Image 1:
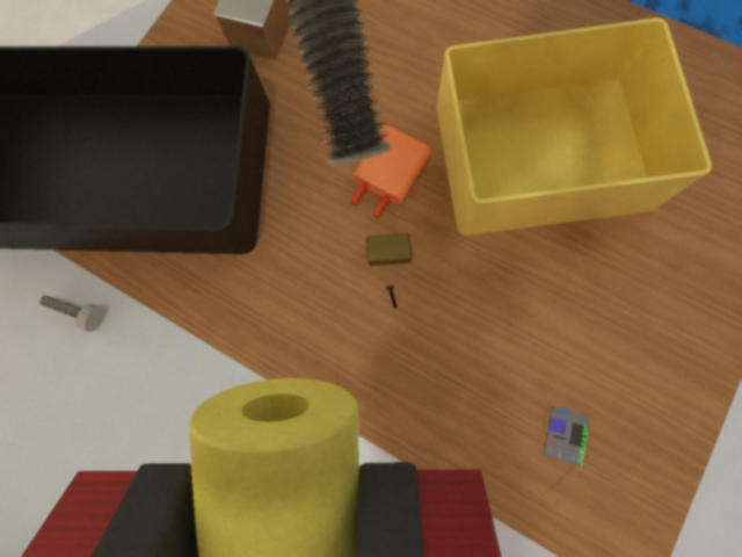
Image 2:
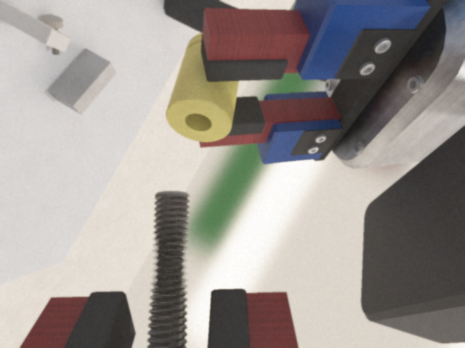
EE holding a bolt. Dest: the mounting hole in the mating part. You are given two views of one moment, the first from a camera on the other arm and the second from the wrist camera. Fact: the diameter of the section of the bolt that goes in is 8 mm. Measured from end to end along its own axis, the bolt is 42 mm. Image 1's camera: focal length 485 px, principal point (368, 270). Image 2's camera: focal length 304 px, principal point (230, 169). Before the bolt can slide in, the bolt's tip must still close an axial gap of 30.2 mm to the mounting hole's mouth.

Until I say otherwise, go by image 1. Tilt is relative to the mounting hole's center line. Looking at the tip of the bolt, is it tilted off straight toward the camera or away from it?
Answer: Away

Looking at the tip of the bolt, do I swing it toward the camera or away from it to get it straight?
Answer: Toward

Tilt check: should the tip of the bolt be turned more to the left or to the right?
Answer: left

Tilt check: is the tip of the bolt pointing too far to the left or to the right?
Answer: right
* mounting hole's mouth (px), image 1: (275, 407)
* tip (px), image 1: (360, 157)
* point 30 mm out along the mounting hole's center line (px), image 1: (264, 160)
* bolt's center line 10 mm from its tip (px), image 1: (338, 67)
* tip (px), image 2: (172, 194)
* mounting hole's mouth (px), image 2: (198, 122)
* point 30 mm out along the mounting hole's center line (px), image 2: (176, 212)
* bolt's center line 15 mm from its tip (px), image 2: (170, 263)
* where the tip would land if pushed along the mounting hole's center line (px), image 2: (197, 97)
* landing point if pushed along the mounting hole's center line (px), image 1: (364, 403)

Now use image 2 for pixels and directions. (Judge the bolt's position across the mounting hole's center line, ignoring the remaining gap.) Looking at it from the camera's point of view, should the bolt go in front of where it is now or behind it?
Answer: behind

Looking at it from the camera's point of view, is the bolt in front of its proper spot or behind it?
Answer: front
